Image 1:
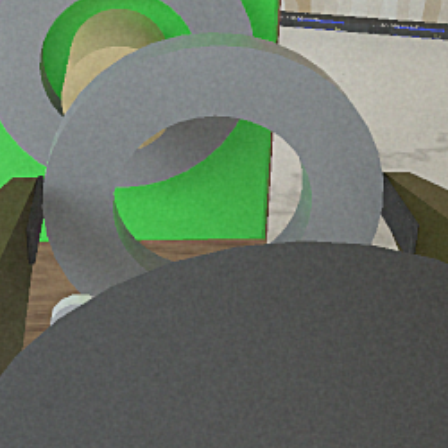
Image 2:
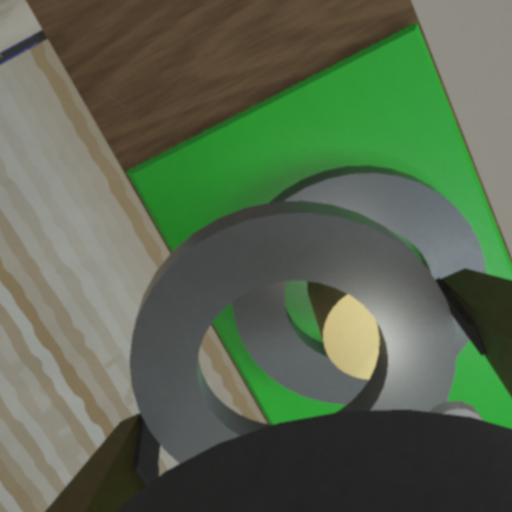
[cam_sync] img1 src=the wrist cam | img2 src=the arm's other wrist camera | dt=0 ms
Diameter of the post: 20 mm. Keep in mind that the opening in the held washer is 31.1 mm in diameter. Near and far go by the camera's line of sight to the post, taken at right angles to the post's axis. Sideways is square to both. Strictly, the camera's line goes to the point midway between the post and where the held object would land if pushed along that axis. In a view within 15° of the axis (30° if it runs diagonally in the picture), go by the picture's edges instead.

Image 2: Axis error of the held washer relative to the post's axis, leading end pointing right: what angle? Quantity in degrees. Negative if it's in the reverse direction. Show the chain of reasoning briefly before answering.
Leading end at x=288, y=348
10 mm back along its center line: x=294, y=378
If it were straight, that would be at x=294, y=378
The difference has a component of 0.0 px right
At about 6.29 px/mm, that's 0.0 / 6.29 = 0.0 mm
Its back end leans asin(0.0 / 10) = 0° that way
=> 0
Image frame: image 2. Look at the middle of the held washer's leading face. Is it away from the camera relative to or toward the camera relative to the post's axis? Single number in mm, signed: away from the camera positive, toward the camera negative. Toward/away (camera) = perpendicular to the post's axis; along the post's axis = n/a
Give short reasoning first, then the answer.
Image 2: leading end at x=288, y=348, post at x=376, y=333
Image 1: leading end at x=207, y=186, post at x=118, y=100
Let g be the gap along the axis, d the offset away from image 2's camera, and s the offset to the right in image 2
s ≈ -15.7 mm
In image 2 it looks -3.5 mm out along the axis: 0.5 g + 0.86 d + 0.1 s = -3.5
In image 1 it looks 13.9 mm out along the axis: 0.38 g - 0.92 d - 0.08 s = 13.9
Solving: g = 11.6 mm, d = -9.0 mm
=> -9.0
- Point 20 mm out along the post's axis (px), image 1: x=118, y=151
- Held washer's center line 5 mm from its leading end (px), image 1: x=210, y=201
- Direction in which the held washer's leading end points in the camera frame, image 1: [0.01, -0.36, 0.93]
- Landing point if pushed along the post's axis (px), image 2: x=282, y=319
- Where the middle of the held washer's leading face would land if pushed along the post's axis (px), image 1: x=200, y=154
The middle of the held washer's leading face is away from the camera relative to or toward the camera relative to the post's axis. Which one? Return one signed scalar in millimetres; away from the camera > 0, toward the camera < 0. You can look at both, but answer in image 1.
12.1
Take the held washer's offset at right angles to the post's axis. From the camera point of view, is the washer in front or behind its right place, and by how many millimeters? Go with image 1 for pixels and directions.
Behind, 12.1 mm
